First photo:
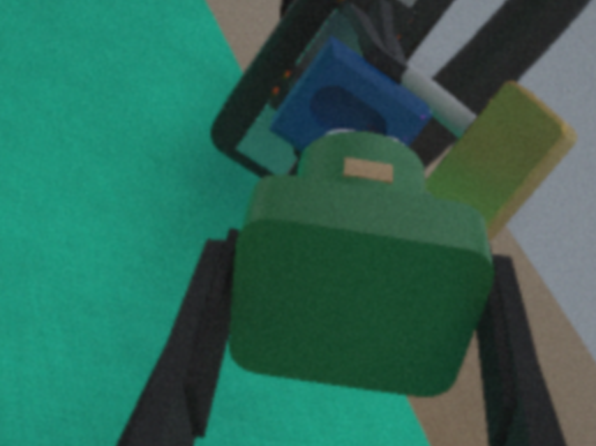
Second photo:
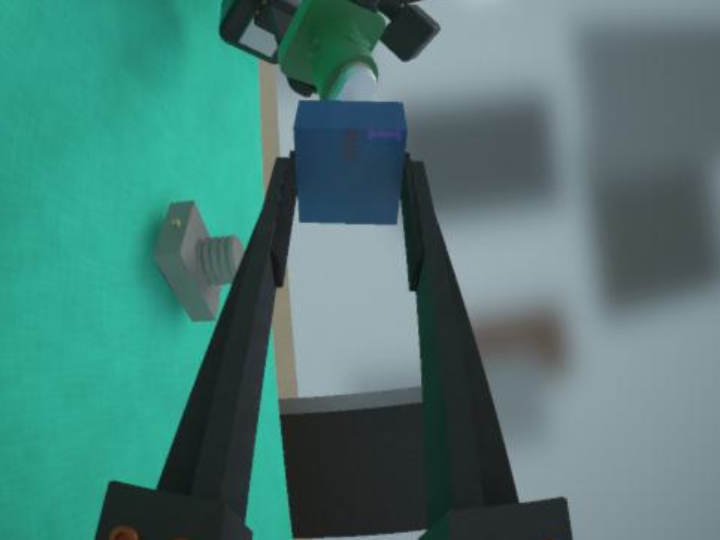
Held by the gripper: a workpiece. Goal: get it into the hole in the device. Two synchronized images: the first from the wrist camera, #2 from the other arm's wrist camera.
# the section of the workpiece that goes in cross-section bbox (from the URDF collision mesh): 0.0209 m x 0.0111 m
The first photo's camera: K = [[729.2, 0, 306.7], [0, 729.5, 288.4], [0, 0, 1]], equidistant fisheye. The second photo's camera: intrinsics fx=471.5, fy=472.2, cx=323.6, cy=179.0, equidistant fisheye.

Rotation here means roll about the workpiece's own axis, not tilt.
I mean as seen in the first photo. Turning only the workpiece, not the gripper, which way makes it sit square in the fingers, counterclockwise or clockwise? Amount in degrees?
Counterclockwise, 7°

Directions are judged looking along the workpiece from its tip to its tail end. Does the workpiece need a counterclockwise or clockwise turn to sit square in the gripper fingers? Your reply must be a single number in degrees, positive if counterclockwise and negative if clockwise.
-7

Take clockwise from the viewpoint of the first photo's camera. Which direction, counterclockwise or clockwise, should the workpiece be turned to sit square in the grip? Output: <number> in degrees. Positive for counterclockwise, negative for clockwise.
7

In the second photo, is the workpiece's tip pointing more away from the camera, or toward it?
Toward

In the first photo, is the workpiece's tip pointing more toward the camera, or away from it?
Away
